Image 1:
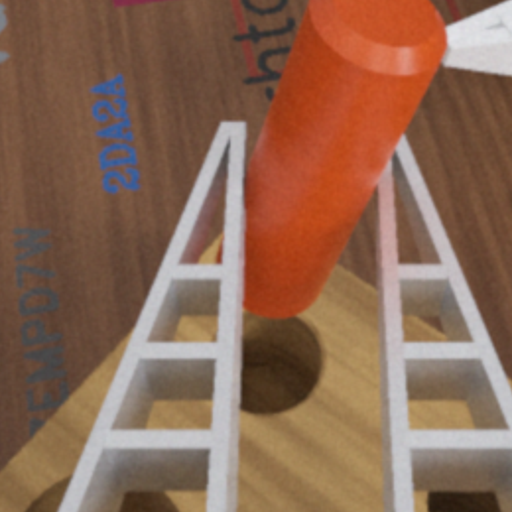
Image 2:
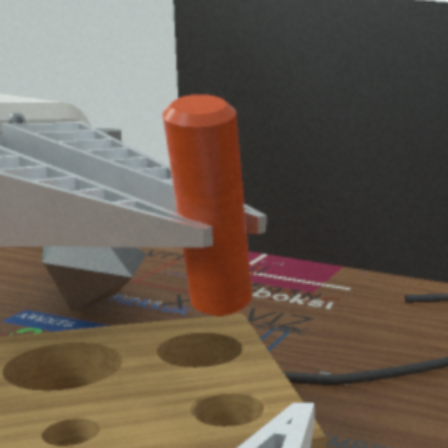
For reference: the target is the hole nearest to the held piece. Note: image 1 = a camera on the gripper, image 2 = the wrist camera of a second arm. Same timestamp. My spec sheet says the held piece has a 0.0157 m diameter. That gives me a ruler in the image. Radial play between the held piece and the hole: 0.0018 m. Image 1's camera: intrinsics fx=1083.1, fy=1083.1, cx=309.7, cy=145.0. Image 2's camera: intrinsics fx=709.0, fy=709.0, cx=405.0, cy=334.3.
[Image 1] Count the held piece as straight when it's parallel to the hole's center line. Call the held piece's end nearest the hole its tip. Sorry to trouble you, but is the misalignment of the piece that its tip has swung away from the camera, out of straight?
No

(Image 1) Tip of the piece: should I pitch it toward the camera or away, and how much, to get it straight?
Away, 6°

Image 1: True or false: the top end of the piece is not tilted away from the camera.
False

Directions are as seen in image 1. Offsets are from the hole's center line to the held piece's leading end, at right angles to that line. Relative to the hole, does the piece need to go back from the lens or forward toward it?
Back from the lens, 1 mm.

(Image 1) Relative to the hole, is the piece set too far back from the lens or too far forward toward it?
Too far forward toward the lens, 1 mm.

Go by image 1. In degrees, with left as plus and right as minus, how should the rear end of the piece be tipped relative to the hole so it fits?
+13°

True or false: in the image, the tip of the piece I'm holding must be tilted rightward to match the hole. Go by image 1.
True

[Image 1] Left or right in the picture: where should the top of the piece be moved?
Left
